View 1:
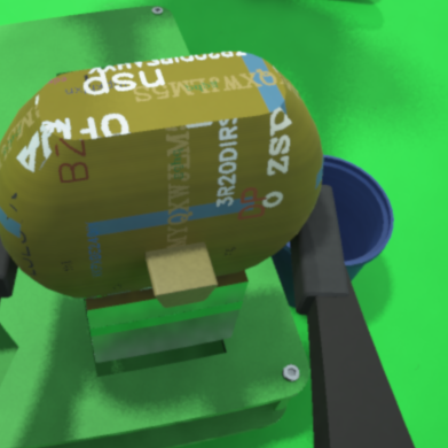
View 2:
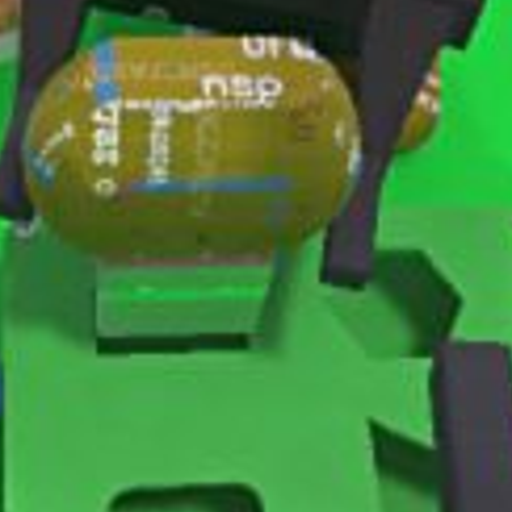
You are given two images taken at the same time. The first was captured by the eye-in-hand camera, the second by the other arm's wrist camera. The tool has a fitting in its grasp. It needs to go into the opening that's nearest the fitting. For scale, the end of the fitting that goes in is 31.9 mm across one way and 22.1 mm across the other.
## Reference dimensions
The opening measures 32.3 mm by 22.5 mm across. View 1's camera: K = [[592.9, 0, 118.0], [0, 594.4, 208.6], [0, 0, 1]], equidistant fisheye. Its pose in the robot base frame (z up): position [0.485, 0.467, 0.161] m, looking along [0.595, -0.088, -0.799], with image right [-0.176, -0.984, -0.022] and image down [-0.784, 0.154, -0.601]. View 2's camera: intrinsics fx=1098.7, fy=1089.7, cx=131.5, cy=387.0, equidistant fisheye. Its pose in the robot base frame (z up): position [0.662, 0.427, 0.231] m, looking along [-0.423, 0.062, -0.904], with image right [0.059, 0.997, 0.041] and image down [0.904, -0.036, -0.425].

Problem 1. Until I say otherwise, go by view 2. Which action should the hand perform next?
It's lined up and straight, so guide it straight in.
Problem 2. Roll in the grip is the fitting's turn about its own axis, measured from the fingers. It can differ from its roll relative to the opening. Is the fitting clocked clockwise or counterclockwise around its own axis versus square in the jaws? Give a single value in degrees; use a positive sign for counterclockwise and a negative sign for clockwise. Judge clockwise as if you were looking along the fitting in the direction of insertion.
15
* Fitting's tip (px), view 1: (154, 311)
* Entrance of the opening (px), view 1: (153, 324)
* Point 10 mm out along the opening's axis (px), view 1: (154, 306)
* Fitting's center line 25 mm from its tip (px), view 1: (157, 255)
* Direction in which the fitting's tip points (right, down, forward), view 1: [0.03, 0.60, 0.80]
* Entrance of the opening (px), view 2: (169, 306)
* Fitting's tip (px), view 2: (171, 290)
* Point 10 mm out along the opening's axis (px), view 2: (172, 283)
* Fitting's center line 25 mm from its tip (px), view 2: (182, 224)
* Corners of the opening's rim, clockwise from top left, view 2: (91, 264), (238, 260), (249, 350), (96, 356)
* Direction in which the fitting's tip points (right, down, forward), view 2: [-0.05, 0.42, 0.91]
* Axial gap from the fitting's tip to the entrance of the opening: 7 mm
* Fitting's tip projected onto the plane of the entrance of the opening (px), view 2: (169, 306)
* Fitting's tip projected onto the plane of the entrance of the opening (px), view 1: (153, 324)
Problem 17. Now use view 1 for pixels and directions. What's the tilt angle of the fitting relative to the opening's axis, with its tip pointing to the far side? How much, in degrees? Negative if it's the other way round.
0
